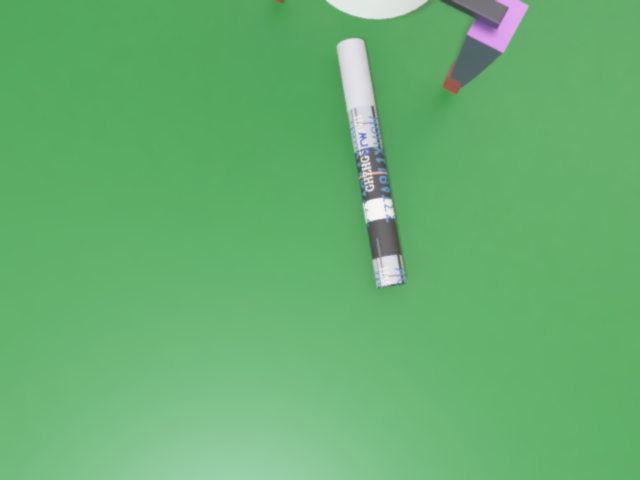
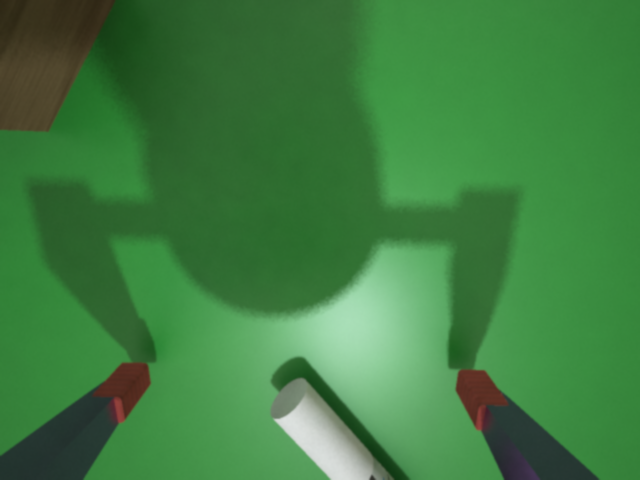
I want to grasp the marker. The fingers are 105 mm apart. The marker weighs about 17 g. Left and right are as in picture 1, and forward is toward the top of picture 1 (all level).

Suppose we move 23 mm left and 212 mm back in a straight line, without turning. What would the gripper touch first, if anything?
Nothing
